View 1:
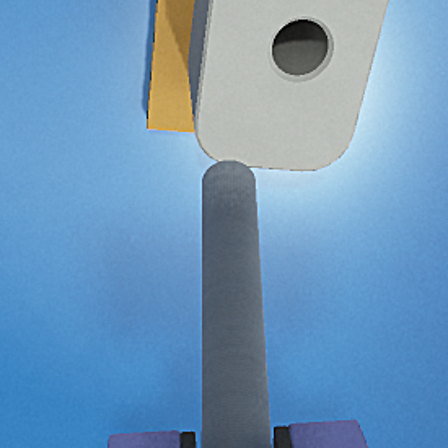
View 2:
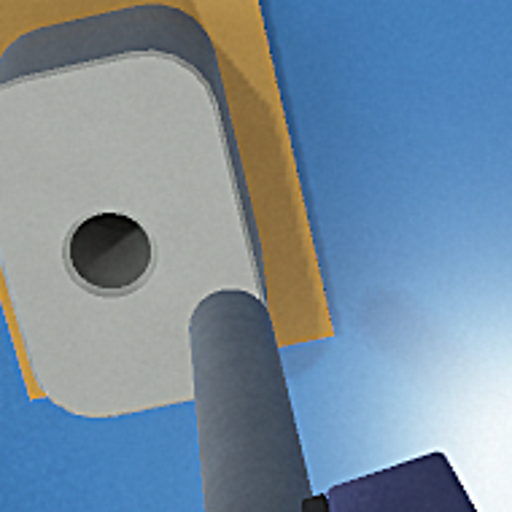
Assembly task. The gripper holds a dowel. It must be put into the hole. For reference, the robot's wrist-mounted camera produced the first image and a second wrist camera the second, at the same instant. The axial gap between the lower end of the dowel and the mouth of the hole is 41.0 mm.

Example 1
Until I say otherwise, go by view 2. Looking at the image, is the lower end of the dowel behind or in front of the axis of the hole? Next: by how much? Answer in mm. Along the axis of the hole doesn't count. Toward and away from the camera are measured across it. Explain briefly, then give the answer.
View 2: leading end at (230, 325), hole at (110, 253)
View 1: leading end at (228, 179), hole at (300, 50)
Let g be the gap along the axis, d the offset away from view 2's camera, and s the offset to the right in view 2
s ≈ 14.9 mm
In view 2 it looks 5.8 mm out along the axis: 0.38 g + 0.92 d - 0.09 s = 5.8
In view 1 it looks 14.9 mm out along the axis: 0.44 g - 0.65 d - 0.62 s = 14.9
Solving: g = 41.2 mm, d = -9.3 mm
So: 9.3 mm in front
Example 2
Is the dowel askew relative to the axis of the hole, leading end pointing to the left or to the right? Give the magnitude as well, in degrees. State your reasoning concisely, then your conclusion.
Leading end at (230, 325)
30 mm back along its center line: (248, 442)
If it were straight, that would be at (236, 467)
The difference has a component of 10.4 px to the right
At about 11.18 px/mm, that's 10.4 / 11.18 = 0.9 mm
Its rear end leans asin(0.9 / 30) = 2° that way, so its leading end points to the left
So: 2 deg left
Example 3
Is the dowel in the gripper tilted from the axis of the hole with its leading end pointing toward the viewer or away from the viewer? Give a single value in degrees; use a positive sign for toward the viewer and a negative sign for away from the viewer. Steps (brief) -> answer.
Leading end at (230, 325)
30 mm back along its center line: (248, 442)
If it were straight, that would be at (236, 467)
The difference has a component of 24.4 px toward the viewer
At about 9.95 px/mm, that's 24.4 / 9.95 = 2.5 mm
Its rear end leans asin(2.5 / 30) = 5° that way, so its leading end points away from the viewer
So: -5
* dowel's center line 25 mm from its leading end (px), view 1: (231, 280)
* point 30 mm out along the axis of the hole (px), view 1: (323, 128)
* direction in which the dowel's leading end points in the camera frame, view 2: [-0.03, -0.23, 0.97]
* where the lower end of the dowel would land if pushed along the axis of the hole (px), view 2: (224, 195)
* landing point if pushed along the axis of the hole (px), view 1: (211, 65)
